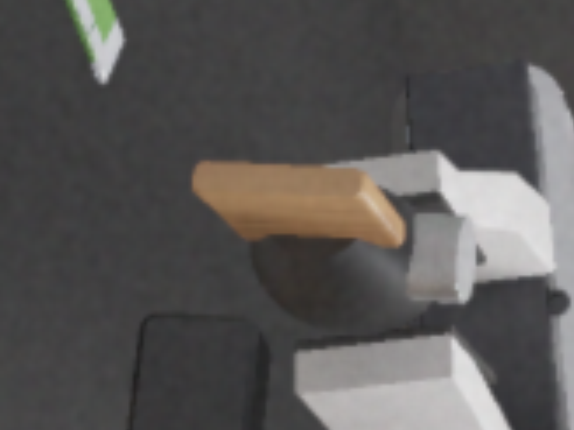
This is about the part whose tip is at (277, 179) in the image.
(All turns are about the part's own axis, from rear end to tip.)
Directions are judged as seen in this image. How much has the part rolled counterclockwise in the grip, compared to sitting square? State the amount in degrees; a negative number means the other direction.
-10
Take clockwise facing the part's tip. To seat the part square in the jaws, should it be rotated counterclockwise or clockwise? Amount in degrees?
Counterclockwise, 10°
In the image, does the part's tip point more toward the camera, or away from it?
Toward
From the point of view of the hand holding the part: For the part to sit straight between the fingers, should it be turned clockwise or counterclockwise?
Clockwise
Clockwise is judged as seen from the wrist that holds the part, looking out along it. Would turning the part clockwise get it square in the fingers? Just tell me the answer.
Yes
